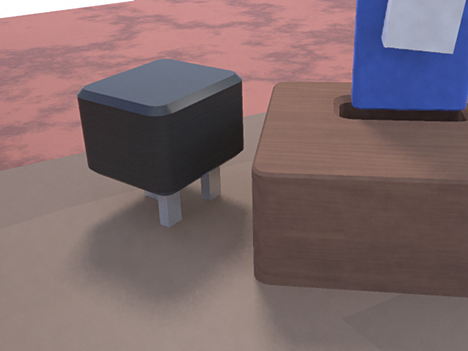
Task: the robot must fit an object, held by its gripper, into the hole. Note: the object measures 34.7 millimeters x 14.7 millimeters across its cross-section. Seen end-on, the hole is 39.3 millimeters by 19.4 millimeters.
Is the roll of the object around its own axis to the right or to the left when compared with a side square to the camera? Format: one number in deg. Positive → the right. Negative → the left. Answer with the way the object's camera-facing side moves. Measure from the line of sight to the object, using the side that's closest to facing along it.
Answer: 8

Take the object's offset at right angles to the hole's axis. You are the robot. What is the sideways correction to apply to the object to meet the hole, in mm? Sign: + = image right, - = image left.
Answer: -1.5 mm

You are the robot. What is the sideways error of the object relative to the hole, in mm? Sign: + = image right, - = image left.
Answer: +1.5 mm
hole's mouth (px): (401, 107)
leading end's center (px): (406, 102)
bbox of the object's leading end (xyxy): [353, 95, 464, 111]
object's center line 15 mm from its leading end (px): (410, 57)
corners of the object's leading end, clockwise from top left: (353, 95), (456, 96), (464, 111), (354, 109)
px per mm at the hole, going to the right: 3.2
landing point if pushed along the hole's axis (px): (405, 108)
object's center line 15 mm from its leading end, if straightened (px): (411, 57)
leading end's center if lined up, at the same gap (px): (401, 102)
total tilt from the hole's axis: 0 degrees
